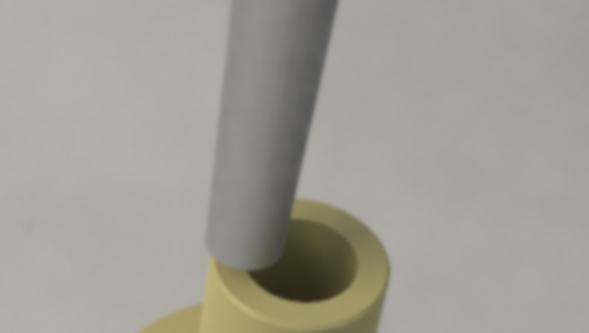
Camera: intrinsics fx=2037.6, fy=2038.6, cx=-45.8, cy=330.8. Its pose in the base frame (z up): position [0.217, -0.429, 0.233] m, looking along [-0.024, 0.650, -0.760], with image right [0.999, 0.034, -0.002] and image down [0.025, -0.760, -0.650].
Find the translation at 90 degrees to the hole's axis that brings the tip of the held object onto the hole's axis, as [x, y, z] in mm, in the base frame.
[6.1, 0.1, 0.0]
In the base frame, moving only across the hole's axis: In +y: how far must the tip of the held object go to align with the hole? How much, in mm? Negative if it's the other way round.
0
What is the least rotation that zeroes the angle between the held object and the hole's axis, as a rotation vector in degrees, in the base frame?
[6, -2, 0]
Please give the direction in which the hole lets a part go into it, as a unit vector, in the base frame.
[0.00, 0.00, -1.00]
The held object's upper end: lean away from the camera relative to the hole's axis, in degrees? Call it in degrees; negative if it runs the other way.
+6
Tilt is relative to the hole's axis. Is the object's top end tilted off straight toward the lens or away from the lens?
Away from the lens, 6 degrees.
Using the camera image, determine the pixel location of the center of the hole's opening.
(300, 260)
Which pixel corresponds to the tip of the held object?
(244, 244)
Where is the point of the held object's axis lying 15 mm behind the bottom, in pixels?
(263, 128)
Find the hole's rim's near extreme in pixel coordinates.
(293, 302)
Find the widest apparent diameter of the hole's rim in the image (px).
116 px
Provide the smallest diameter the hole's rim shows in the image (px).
83 px
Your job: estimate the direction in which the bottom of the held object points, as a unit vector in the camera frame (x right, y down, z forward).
[-0.03, 0.73, 0.69]
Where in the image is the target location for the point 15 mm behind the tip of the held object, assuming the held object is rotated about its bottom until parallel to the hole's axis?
(260, 139)
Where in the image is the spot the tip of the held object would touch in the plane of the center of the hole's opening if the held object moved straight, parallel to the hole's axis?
(241, 259)
